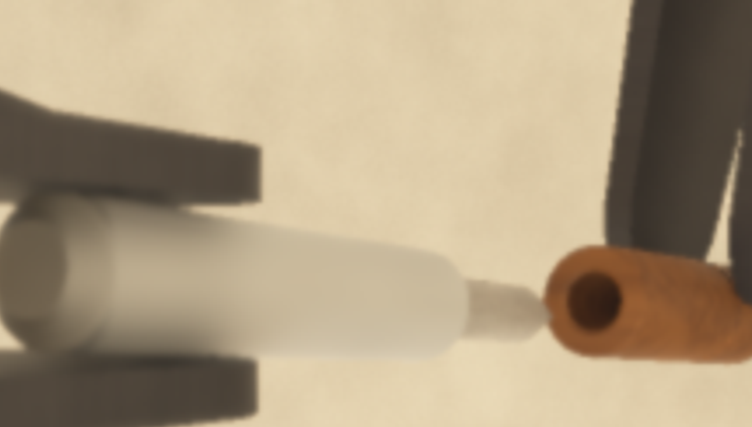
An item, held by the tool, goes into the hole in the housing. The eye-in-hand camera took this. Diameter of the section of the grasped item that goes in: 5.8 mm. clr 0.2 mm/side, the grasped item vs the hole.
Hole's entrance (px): (591,301)
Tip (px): (548,316)
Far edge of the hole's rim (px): (564,298)
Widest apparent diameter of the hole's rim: 60 px
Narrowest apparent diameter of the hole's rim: 55 px
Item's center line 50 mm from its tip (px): (312,295)
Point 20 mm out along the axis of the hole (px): (486,290)
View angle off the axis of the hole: 28 degrees
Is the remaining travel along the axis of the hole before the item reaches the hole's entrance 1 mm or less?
Yes
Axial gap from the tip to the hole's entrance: 0.2 mm
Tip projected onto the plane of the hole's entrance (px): (548,316)
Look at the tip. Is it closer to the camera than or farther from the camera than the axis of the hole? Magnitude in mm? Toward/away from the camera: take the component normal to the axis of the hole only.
Farther, 4.6 mm
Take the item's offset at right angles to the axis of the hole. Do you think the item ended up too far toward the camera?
No
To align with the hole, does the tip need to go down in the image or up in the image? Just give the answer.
Up
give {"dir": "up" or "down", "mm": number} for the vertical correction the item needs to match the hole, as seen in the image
{"dir": "up", "mm": 2.0}
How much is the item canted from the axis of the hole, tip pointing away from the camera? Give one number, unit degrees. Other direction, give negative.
9
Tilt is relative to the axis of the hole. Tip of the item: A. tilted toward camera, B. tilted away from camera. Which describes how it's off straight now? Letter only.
B
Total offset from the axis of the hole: 5.1 mm
